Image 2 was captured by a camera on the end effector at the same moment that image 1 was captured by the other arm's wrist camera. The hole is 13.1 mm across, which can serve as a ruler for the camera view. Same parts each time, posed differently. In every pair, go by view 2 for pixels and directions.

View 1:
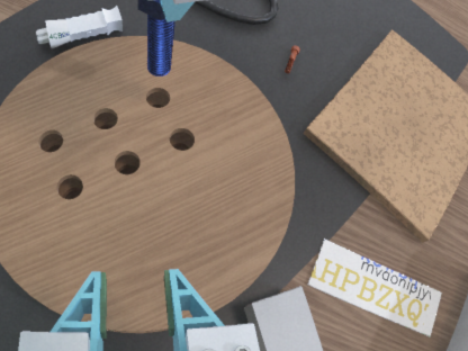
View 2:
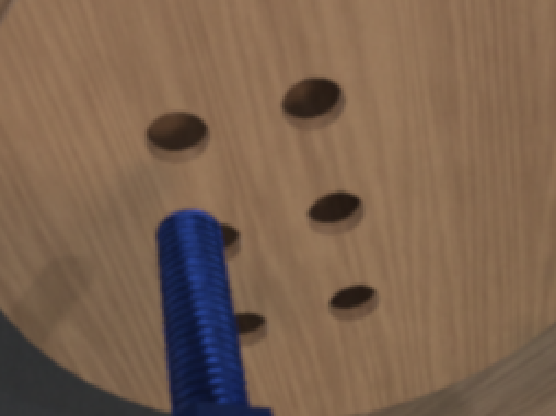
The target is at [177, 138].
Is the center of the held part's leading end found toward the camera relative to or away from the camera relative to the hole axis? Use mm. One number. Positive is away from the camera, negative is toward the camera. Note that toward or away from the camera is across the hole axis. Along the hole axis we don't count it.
0

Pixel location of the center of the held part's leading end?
[188, 232]

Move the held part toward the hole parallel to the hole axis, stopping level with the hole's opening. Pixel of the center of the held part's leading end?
[178, 139]

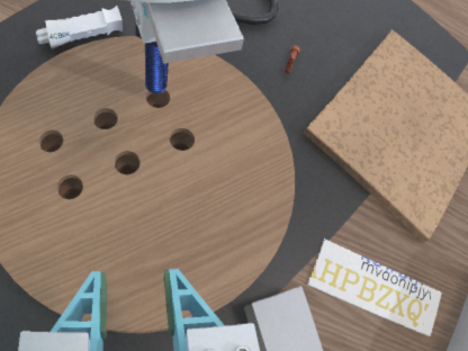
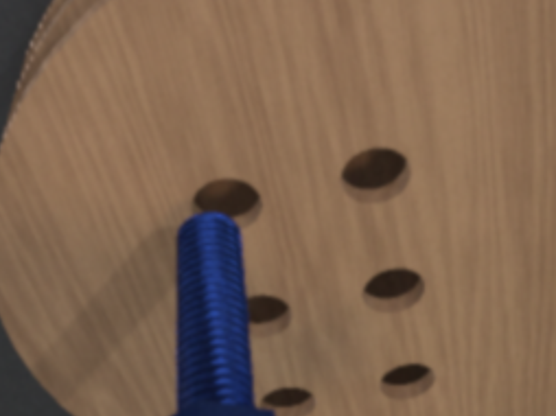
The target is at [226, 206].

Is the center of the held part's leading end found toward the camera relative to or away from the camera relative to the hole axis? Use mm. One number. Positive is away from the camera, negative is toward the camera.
0

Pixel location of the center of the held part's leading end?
[208, 235]

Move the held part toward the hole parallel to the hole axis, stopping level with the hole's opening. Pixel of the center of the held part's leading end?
[208, 208]

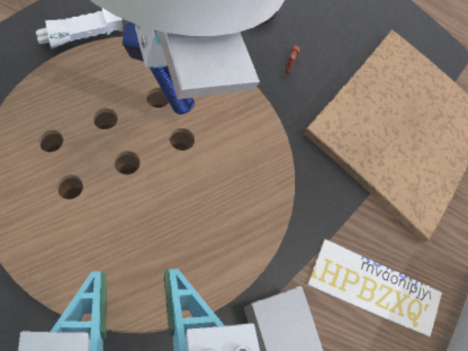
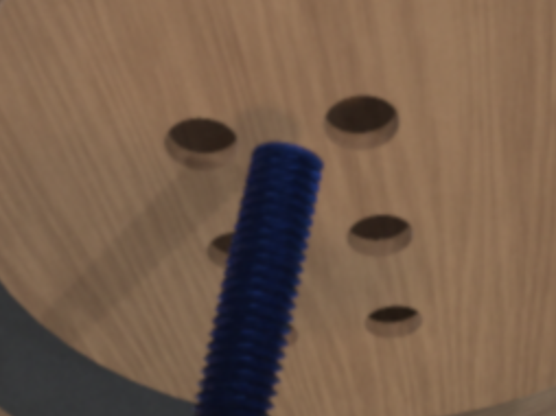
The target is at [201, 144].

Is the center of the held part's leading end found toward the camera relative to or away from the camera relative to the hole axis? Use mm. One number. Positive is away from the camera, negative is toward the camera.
-10

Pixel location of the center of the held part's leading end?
[288, 157]

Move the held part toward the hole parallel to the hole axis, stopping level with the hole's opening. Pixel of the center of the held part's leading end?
[288, 107]
